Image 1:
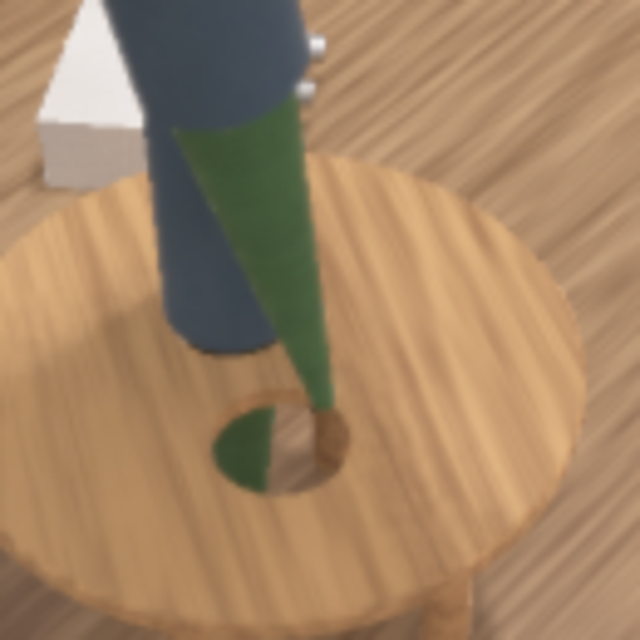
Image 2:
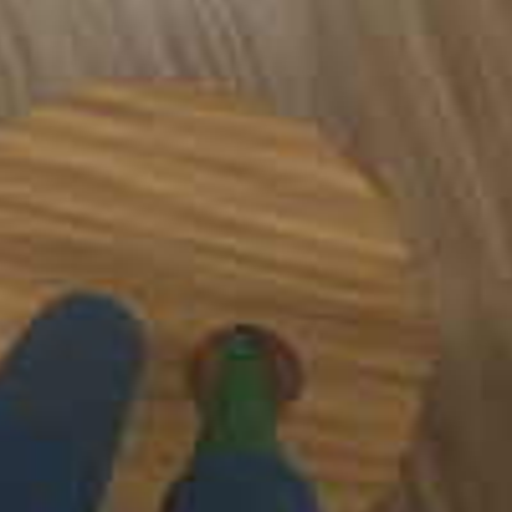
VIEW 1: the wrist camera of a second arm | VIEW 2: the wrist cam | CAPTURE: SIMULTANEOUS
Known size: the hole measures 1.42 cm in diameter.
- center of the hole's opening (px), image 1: (279, 440)
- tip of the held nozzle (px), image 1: (324, 402)
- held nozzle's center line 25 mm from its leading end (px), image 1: (273, 238)
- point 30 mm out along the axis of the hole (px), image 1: (269, 215)
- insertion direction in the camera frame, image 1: [0.04, 0.69, 0.72]
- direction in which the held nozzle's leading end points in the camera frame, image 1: [0.21, 0.61, 0.76]
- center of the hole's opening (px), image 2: (242, 381)
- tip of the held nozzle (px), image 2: (234, 339)
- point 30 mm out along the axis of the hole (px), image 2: (245, 442)
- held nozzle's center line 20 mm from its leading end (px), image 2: (236, 407)
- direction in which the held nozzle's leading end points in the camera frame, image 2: [0.01, -0.34, 0.94]
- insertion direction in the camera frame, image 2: [0.02, -0.15, 0.99]
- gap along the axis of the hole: 2 mm
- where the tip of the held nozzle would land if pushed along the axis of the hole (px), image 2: (234, 336)
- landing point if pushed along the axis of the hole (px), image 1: (324, 414)

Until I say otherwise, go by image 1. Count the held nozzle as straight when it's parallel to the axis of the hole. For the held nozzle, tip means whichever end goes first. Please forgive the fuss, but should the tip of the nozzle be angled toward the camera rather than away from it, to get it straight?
Yes

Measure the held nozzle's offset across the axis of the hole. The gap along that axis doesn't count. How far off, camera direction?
3 mm too far from the camera.

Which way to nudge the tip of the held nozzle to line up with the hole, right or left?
left

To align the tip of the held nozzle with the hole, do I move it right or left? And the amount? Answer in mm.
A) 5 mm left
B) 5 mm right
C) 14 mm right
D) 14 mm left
A

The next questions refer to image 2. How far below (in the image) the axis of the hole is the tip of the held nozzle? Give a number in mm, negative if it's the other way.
-6

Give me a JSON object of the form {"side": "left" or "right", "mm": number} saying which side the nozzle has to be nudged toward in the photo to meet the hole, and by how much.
{"side": "right", "mm": 1}

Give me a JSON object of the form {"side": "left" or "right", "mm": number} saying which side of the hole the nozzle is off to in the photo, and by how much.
{"side": "left", "mm": 1}
